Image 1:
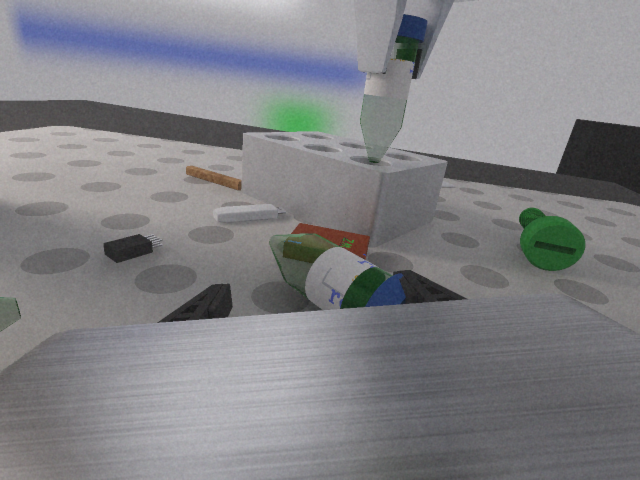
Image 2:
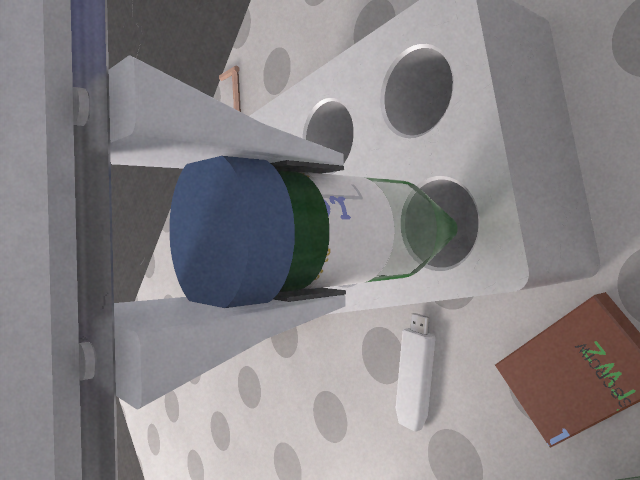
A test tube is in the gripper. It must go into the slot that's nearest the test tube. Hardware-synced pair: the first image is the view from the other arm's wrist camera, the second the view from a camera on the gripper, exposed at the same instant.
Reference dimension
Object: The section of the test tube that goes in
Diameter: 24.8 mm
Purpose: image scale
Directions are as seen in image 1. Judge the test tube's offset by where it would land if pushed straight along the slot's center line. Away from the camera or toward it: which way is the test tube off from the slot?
toward
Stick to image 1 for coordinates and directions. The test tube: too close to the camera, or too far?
Too close
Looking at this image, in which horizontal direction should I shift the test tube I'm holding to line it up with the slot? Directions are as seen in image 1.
To the left.
